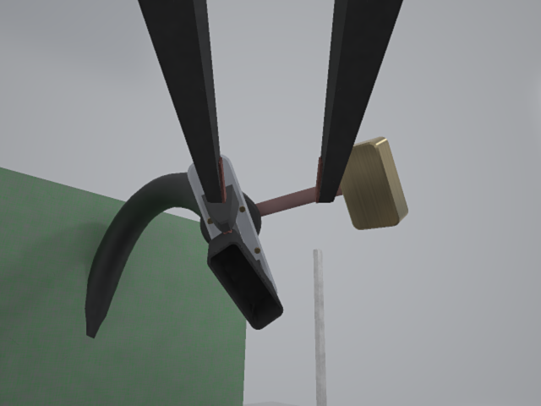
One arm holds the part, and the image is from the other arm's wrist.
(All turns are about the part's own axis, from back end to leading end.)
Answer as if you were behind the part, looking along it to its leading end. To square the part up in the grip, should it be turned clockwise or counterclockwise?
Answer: Counterclockwise
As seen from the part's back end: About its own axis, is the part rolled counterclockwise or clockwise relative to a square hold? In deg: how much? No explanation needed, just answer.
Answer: Clockwise, 14°
